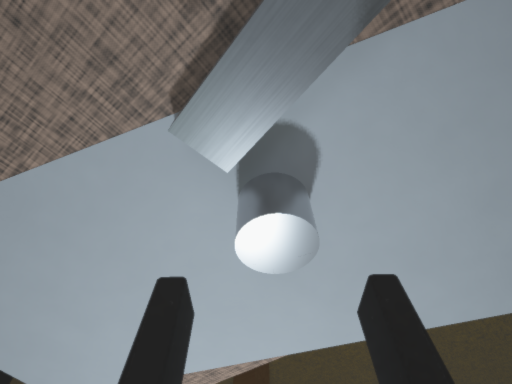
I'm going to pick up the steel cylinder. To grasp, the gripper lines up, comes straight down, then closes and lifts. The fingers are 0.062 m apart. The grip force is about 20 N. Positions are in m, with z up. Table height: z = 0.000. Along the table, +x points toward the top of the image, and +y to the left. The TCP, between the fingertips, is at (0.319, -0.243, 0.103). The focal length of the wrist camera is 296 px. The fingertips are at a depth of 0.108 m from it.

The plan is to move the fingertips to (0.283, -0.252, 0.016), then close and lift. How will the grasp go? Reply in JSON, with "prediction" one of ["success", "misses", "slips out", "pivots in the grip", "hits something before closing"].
{"prediction": "success"}

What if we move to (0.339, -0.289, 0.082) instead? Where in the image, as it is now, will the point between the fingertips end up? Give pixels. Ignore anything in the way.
(394, 215)

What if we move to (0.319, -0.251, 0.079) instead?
(290, 246)

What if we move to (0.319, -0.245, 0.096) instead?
(278, 278)

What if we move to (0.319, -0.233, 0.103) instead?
(249, 295)

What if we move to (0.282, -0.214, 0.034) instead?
(221, 237)

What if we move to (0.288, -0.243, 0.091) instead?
(271, 314)

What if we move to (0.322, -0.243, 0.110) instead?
(277, 309)
